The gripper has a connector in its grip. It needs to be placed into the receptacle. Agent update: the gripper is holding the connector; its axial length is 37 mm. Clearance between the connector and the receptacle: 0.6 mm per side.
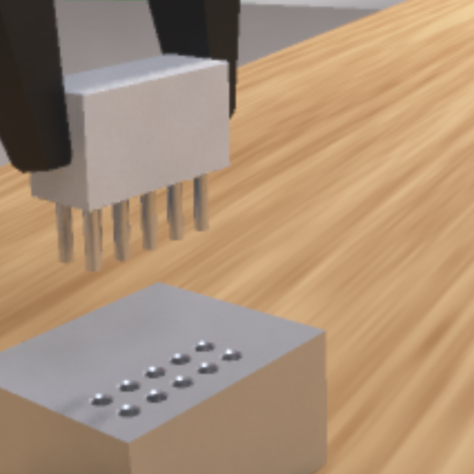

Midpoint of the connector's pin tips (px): (136, 244)
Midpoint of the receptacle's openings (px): (168, 377)
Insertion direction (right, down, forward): [0.03, 0.95, 0.32]
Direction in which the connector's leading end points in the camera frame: [0.00, 0.95, 0.30]
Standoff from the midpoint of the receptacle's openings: 28.0 mm
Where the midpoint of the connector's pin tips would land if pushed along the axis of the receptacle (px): (145, 364)
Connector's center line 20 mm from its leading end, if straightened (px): (129, 152)
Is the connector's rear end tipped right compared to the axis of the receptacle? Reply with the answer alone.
Yes
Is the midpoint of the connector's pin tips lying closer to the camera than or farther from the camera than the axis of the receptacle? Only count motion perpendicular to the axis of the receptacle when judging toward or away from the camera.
Farther
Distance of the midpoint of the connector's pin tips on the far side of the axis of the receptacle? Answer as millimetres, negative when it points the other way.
6.9
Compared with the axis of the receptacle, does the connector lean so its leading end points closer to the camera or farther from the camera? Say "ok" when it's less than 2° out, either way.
ok
